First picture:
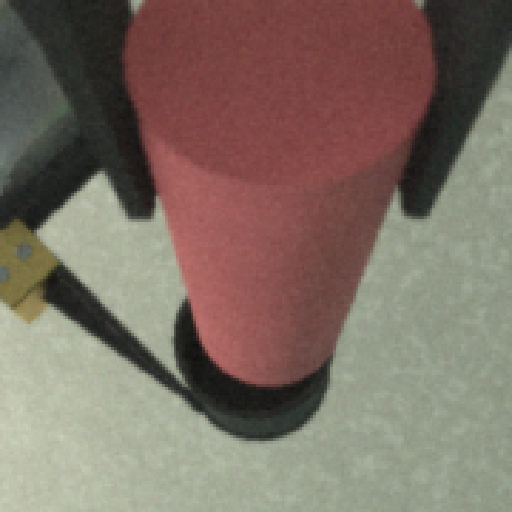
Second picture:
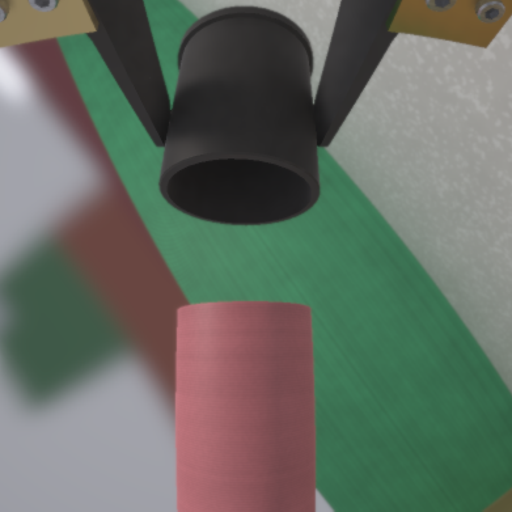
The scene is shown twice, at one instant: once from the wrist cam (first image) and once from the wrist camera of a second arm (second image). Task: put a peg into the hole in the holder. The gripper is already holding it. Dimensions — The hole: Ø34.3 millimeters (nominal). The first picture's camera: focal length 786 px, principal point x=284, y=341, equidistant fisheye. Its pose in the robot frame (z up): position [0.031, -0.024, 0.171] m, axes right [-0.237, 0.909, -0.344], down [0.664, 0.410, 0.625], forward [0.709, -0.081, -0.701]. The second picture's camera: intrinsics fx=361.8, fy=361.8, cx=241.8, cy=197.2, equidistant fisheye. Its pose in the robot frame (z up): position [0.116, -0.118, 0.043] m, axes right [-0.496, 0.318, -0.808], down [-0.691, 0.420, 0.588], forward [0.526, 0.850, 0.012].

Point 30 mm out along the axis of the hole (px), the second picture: x=233, y=325
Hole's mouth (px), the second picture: x=239, y=196
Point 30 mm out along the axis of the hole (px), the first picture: x=248, y=305

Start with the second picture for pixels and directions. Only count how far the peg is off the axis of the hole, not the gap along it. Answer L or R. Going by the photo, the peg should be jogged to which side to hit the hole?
L

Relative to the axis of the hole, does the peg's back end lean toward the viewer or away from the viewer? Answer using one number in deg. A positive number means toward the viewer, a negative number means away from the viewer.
1
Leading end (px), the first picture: x=269, y=313
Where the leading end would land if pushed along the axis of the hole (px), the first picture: x=271, y=340
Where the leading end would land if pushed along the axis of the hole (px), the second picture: x=248, y=203
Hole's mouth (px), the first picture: x=253, y=337
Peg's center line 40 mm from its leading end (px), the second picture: x=246, y=486

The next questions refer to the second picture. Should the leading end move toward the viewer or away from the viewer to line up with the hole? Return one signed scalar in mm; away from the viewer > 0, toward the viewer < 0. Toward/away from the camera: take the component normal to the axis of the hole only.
-3.5

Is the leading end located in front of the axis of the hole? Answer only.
No

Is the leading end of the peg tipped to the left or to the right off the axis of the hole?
Left

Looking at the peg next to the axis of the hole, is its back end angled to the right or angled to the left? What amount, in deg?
Right, 3 degrees
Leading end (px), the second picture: x=244, y=312
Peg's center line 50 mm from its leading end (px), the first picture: x=273, y=213

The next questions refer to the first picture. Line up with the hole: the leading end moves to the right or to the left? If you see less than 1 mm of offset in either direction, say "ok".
Left

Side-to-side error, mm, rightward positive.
4.1 mm
